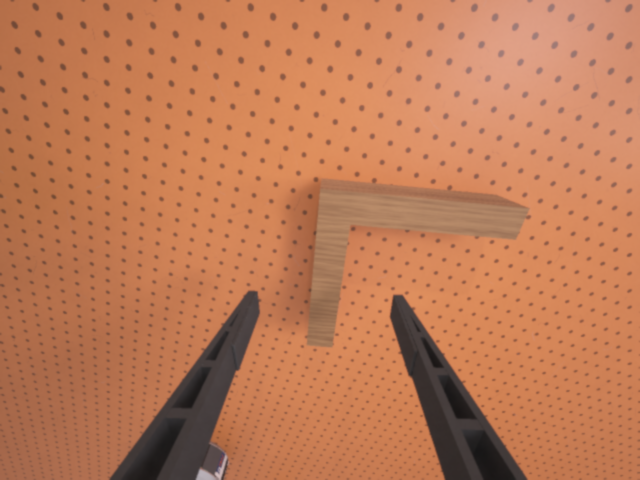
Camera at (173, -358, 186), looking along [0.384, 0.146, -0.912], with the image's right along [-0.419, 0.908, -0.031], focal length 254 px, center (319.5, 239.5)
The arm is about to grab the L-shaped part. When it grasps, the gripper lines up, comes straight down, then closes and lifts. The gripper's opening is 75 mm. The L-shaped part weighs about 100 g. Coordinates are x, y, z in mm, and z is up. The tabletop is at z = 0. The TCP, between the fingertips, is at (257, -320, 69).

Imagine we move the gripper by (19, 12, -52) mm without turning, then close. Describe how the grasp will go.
It's held firmly, and lifts cleanly.

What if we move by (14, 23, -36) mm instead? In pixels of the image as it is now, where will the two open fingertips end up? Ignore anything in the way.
(294, 296) and (397, 299)

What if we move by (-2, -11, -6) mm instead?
(244, 285) and (373, 288)

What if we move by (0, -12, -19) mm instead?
(248, 276) and (367, 279)

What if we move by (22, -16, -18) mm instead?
(232, 300) and (346, 304)
